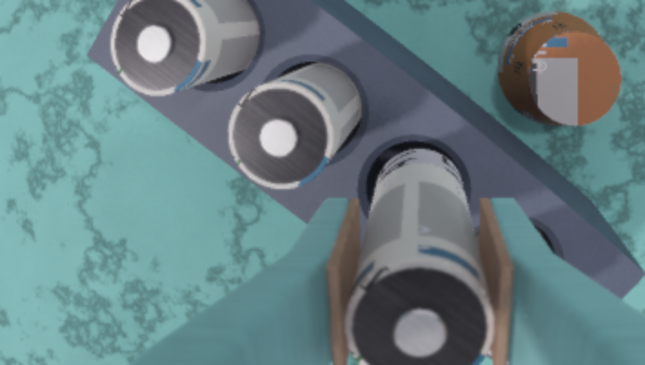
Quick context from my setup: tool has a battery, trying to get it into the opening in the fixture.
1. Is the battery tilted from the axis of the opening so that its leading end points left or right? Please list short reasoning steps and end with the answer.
Leading end at (419, 191)
50 mm back along its center line: (419, 273)
If it were straight, that would be at (410, 272)
The difference has a component of 9.6 px right
At about 5.98 px/mm, that's 9.6 / 5.98 = 1.6 mm
Its tail end leans asin(1.6 / 50) = 2° that way, so its leading end points left
Answer: left
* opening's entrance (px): (414, 190)
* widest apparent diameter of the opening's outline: 98 px
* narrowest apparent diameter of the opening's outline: 94 px
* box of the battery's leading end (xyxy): [376, 148, 462, 231]
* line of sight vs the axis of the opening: 16°
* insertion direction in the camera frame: [0.05, -0.35, 0.94]
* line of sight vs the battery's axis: 16°
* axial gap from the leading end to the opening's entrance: 0.5 mm
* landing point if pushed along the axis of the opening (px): (419, 190)
